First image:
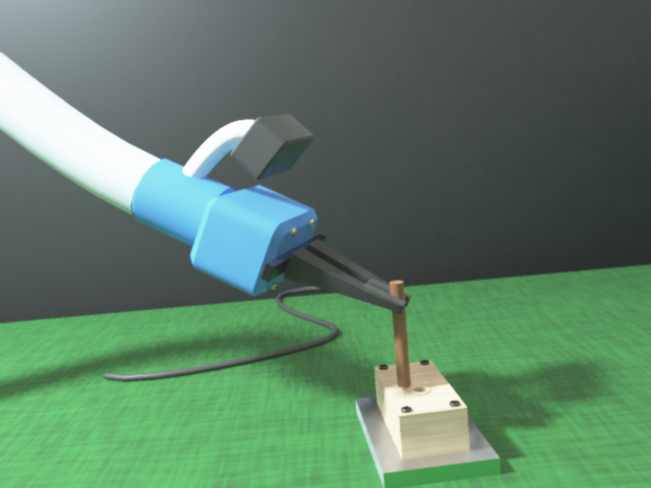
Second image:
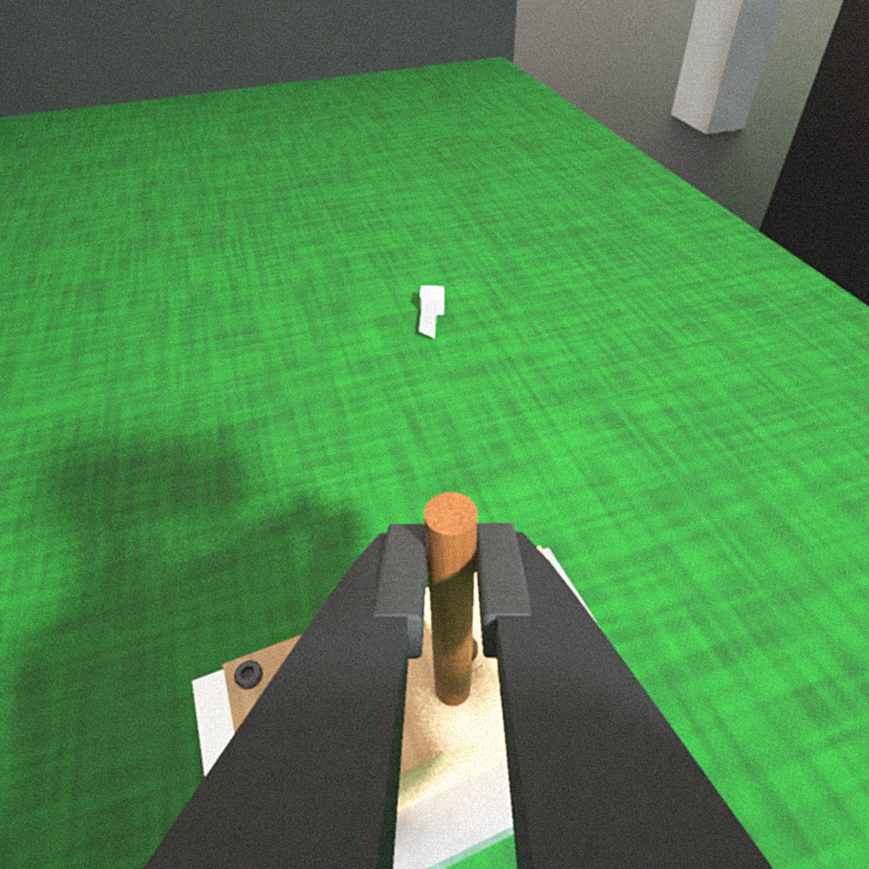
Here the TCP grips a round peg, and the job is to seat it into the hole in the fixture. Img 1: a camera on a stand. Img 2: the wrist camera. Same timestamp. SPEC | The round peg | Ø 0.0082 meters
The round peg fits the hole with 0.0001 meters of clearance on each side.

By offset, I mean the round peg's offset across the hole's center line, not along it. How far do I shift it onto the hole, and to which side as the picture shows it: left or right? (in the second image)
2 mm to the right
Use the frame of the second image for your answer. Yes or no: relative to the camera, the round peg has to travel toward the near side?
No
